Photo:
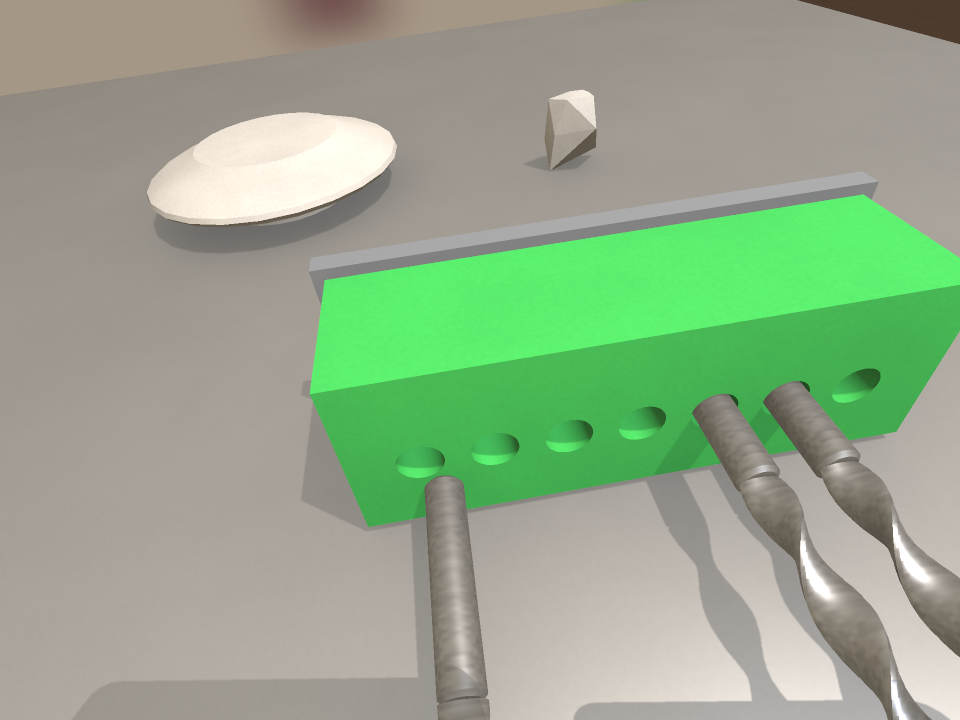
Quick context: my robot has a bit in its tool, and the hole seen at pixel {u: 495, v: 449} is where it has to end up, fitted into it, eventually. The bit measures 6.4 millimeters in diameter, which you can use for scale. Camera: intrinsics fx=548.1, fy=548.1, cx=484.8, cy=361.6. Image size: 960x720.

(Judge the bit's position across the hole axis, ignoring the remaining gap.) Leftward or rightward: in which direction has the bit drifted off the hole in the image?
Leftward
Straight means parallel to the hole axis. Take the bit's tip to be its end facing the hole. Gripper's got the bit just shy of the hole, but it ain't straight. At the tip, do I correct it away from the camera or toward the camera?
Away
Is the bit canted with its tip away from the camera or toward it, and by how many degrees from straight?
Tip toward the camera, 3°
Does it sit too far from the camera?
Yes.
